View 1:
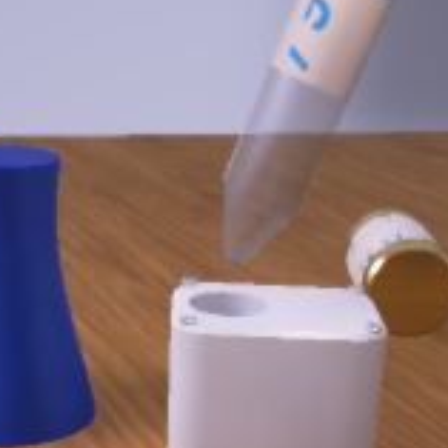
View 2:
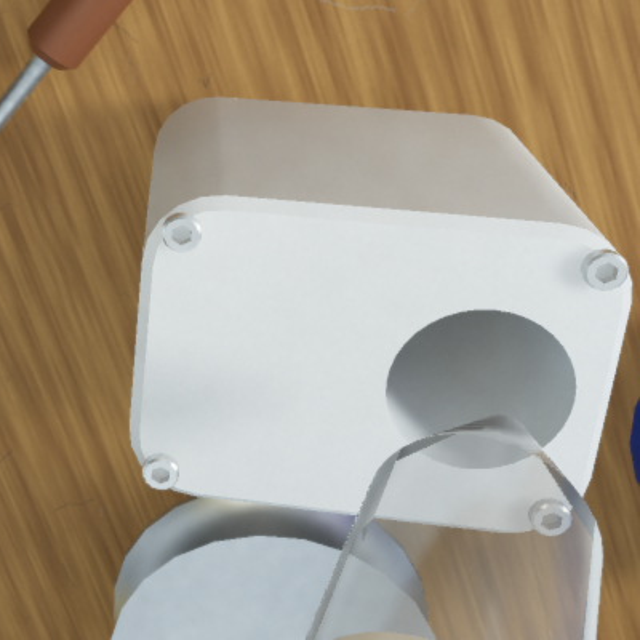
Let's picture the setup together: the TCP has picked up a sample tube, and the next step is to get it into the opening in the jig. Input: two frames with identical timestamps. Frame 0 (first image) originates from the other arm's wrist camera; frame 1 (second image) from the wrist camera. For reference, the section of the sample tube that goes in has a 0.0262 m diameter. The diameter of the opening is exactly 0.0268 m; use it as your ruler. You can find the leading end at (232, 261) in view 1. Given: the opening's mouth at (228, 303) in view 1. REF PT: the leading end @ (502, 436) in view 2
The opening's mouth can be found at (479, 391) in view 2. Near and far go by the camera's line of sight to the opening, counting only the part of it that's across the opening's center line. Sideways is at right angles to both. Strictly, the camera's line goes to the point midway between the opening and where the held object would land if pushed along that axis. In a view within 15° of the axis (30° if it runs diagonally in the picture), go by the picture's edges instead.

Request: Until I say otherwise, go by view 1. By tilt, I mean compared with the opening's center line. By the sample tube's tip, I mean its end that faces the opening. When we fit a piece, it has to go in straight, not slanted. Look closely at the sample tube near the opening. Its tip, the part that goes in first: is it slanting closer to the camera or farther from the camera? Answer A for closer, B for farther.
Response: A
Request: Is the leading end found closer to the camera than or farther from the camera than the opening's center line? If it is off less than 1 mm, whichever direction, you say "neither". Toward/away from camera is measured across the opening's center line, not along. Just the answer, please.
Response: closer
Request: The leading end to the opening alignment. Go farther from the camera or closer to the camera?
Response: farther
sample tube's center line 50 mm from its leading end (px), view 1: (295, 114)
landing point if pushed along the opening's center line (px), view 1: (230, 305)
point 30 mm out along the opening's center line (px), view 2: (536, 515)
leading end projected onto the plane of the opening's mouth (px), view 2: (477, 381)
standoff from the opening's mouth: 14.8 mm
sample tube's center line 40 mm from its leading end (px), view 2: (456, 620)
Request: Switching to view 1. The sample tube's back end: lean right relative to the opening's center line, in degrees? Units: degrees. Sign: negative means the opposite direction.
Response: 19.9
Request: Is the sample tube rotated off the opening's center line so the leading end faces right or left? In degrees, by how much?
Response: left, 19.9 degrees
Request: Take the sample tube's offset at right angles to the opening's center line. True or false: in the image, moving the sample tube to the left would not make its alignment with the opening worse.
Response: True
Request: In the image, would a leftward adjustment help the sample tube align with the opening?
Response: Yes
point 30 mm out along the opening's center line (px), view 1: (233, 213)
